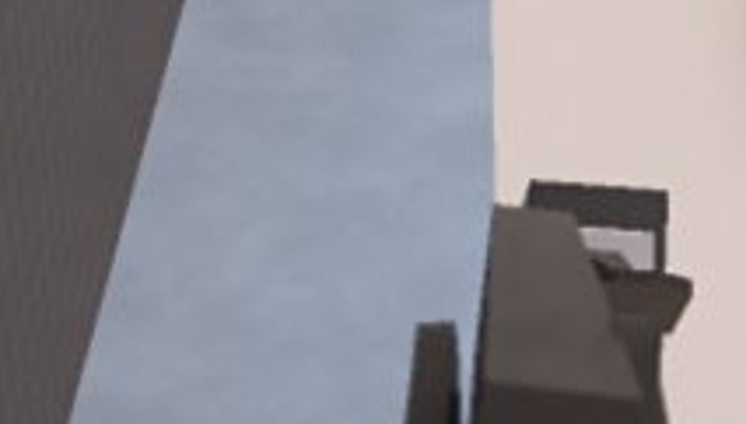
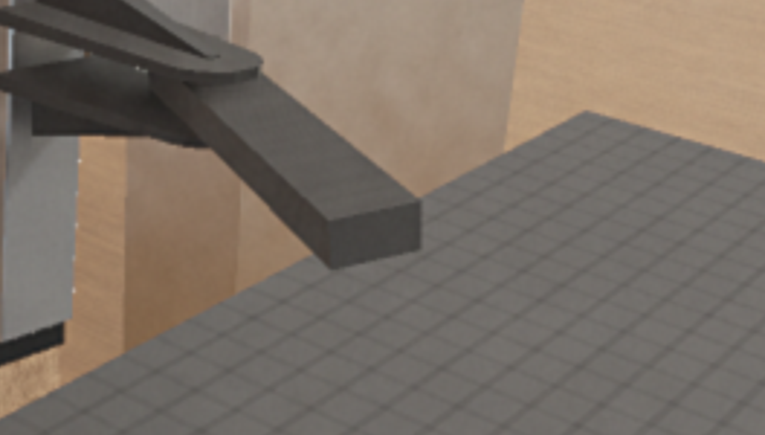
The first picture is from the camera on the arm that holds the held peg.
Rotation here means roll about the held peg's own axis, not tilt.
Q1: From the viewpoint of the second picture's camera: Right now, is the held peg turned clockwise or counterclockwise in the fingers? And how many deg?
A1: Counterclockwise, 9°
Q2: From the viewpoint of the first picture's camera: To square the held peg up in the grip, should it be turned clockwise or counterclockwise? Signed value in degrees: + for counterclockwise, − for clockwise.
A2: 9
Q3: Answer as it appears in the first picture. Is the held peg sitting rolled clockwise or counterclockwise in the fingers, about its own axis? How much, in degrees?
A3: Clockwise, 9°
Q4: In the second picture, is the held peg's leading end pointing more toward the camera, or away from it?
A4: Toward
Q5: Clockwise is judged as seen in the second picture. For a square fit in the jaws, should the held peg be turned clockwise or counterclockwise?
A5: Clockwise
